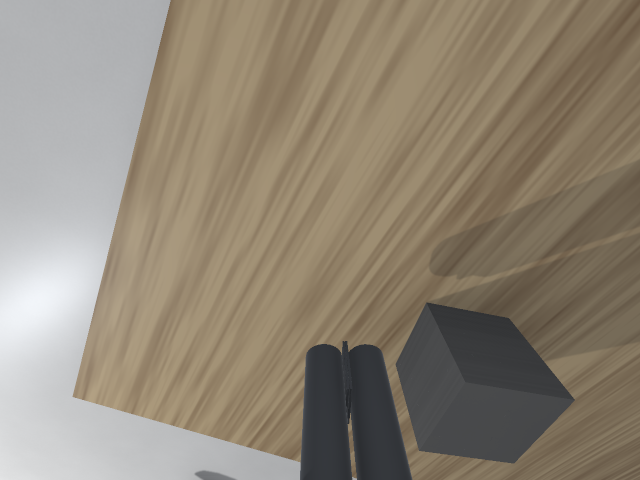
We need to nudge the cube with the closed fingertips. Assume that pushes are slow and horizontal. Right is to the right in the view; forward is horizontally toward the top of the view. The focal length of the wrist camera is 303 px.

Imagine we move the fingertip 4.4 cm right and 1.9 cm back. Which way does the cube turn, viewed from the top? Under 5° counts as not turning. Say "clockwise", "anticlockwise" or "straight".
straight

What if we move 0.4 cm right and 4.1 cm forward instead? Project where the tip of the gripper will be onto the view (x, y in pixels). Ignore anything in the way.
[361, 265]

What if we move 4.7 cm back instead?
[339, 433]

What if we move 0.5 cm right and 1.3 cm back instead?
[355, 381]

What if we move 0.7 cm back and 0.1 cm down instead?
[342, 369]
